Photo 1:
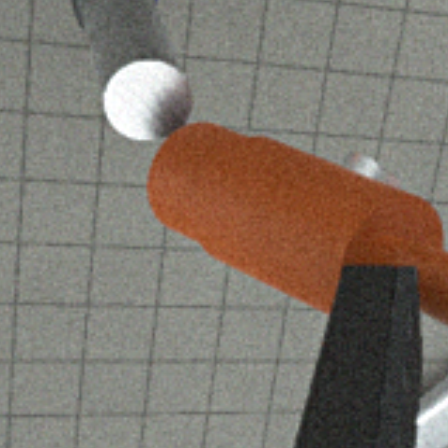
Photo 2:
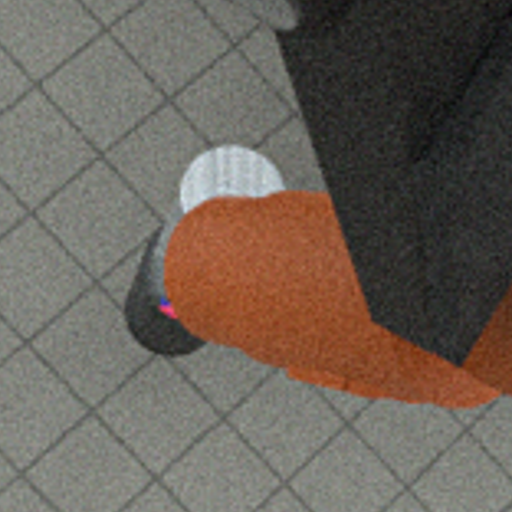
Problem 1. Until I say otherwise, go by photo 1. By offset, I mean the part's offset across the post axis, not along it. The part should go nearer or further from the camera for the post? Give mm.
Nearer, 10 mm.
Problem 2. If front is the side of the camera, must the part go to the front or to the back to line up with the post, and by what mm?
To the front, 10 mm.
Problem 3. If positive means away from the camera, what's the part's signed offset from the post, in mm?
+10 mm
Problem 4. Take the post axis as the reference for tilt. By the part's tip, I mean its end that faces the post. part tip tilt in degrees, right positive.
-29
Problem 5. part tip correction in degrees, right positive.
29
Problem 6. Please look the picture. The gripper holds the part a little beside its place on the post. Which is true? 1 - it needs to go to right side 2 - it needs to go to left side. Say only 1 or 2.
2
